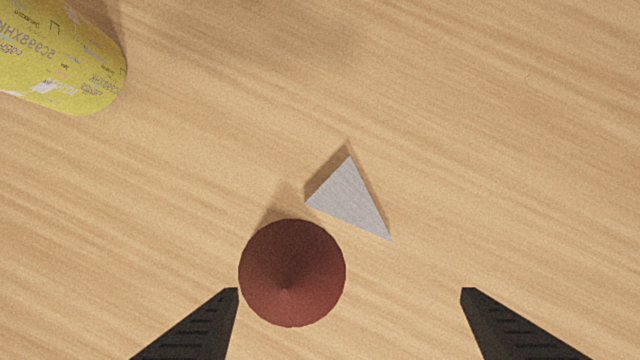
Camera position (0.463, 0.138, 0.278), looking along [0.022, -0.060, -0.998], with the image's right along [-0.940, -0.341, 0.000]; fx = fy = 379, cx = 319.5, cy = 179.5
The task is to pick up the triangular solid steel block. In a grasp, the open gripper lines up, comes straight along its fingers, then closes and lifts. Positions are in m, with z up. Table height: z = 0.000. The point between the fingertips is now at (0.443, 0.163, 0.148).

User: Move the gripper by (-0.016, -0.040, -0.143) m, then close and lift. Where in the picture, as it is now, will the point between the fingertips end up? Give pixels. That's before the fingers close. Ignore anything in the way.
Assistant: (373, 202)

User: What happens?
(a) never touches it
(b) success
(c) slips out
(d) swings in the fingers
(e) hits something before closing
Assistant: e
